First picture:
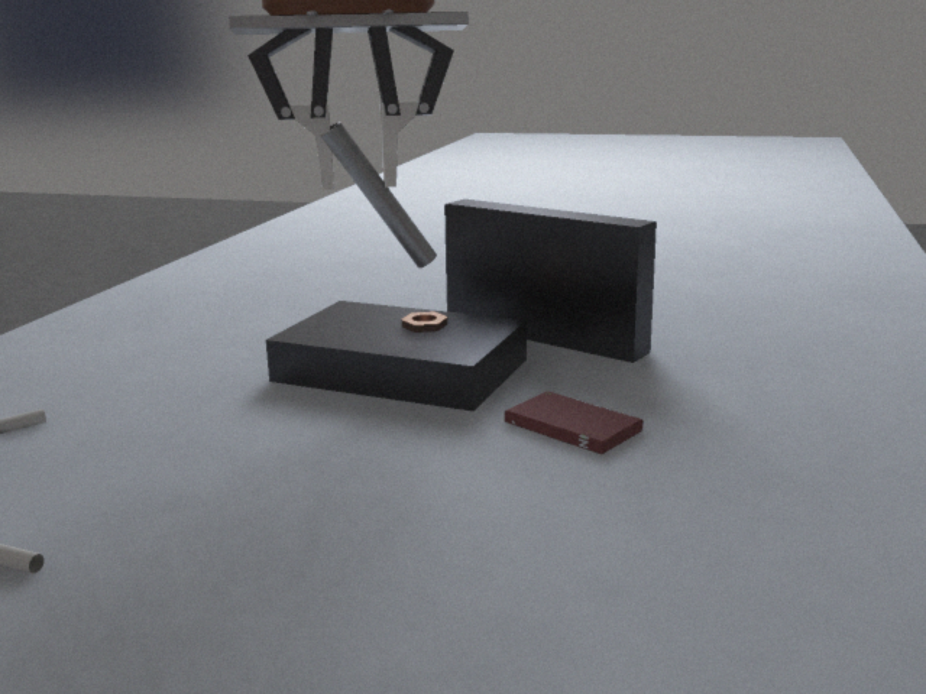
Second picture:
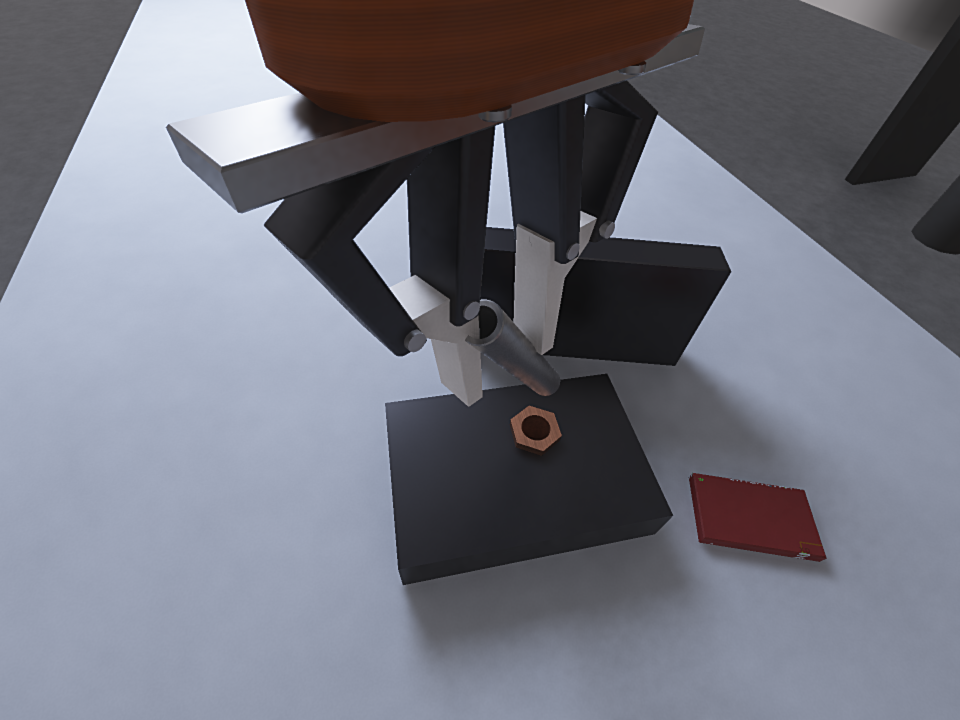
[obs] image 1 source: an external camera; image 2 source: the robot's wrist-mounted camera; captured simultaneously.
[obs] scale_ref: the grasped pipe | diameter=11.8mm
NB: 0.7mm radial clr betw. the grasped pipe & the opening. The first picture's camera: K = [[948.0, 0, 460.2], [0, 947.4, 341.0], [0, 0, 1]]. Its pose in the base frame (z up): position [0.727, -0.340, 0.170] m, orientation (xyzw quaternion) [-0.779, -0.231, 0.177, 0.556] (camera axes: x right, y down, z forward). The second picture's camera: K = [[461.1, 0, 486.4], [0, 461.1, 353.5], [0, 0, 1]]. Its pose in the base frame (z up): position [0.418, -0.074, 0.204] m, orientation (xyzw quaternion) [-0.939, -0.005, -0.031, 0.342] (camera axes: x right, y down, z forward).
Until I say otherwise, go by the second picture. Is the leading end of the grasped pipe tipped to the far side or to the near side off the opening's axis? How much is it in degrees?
31° to the far side
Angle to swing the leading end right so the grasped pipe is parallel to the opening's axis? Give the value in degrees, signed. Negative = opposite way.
-13
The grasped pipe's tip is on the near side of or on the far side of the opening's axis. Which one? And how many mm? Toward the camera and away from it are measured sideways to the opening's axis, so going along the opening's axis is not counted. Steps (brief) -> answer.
The second picture: leading end at (545, 381), opening at (535, 427)
The first picture: leading end at (427, 260), opening at (424, 318)
Let g be the gap along the axis, d the offset away from the second picture's camera, and s the offset to the right in the second picture
s ≈ -1.1 mm
In the second picture it looks 18.9 mm out along the axis: 0.54 g + 0.84 d = 18.9
In the first picture it looks 28.9 mm out along the axis: 0.96 g + 0.17 d - 0.24 s = 28.9
Solving: g = 29.2 mm, d = 3.8 mm
Answer: 3.8 mm to the far side
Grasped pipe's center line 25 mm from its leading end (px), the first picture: (398, 222)
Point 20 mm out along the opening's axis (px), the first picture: (423, 280)
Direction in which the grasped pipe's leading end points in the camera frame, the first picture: [0.55, 0.74, 0.39]
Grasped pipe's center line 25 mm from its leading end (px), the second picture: (532, 368)
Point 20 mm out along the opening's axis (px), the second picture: (542, 402)
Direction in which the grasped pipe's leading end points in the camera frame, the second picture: [0.31, 0.23, 0.92]
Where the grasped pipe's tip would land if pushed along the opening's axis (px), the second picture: (535, 419)
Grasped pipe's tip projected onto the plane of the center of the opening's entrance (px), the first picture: (429, 316)
